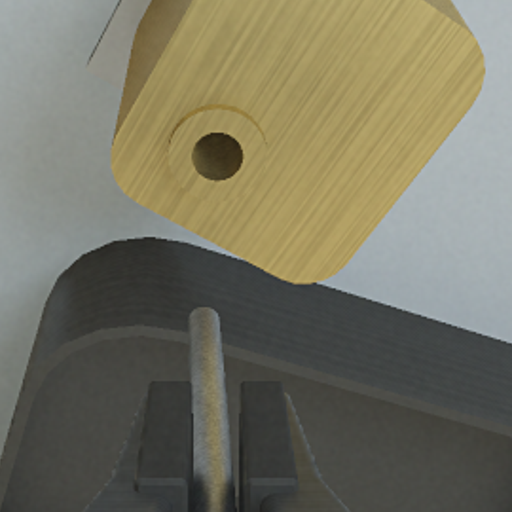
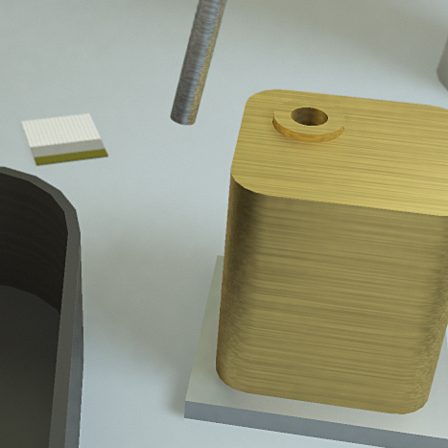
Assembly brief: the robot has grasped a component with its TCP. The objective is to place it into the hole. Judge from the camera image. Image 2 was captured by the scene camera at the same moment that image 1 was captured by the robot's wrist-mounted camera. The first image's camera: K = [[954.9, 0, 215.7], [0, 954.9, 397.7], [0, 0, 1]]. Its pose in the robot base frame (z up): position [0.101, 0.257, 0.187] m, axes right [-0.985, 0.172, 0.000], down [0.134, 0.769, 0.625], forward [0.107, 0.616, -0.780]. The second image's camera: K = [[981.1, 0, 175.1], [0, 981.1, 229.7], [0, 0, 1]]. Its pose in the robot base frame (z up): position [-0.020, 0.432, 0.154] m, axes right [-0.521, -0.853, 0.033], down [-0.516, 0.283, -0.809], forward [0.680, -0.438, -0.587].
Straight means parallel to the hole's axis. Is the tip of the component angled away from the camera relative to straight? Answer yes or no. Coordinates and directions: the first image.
yes

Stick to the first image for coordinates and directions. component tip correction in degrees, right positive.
2

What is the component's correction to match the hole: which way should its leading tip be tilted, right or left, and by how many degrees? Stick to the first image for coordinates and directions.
Right, 2 degrees

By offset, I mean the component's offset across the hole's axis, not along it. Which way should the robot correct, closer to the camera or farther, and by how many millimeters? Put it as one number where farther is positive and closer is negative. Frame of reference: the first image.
-26.7 mm

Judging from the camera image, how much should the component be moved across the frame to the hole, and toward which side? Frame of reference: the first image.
1.9 mm toward the right

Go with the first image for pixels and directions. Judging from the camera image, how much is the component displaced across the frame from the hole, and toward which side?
1.9 mm toward the left
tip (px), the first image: (203, 321)
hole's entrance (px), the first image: (217, 157)
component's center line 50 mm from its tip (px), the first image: (213, 495)
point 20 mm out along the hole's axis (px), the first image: (217, 223)
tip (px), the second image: (182, 118)
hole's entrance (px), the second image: (309, 116)
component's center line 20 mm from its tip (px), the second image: (207, 22)
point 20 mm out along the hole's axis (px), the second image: (321, 23)
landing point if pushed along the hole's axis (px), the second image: (182, 132)
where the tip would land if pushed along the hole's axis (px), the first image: (204, 310)

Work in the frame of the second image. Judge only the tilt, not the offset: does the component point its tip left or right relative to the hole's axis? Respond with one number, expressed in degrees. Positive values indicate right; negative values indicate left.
-10

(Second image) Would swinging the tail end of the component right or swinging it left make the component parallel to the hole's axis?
left

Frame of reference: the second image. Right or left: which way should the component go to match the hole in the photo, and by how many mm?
Right, 24.7 mm

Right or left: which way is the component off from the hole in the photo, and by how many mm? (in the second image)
Left, 24.7 mm
